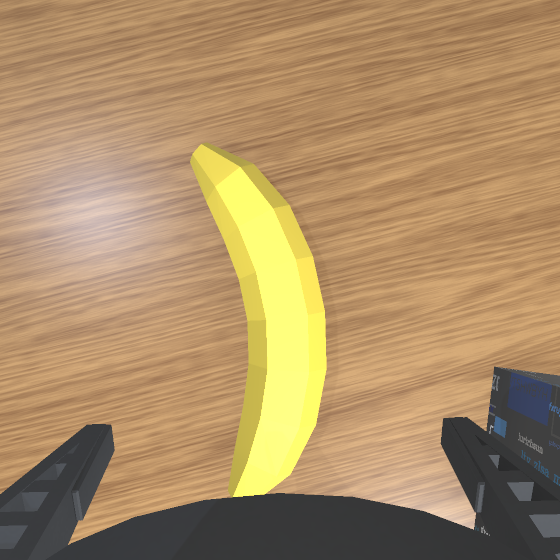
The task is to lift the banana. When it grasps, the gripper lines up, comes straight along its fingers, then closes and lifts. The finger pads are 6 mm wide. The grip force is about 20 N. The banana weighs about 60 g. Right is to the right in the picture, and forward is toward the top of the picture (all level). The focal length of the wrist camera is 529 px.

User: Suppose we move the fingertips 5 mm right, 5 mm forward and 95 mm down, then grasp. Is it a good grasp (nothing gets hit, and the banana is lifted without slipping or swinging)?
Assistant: Yes

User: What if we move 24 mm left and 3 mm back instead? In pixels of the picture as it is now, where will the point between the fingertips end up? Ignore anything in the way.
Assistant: [165, 450]

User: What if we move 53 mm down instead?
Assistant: [277, 389]
